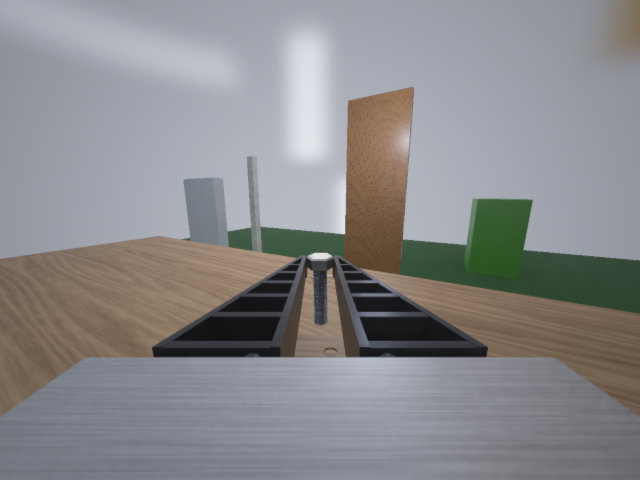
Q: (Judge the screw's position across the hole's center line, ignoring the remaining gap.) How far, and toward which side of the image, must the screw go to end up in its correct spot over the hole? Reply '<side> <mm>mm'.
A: right 8mm
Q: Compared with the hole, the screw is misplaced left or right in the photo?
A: Left
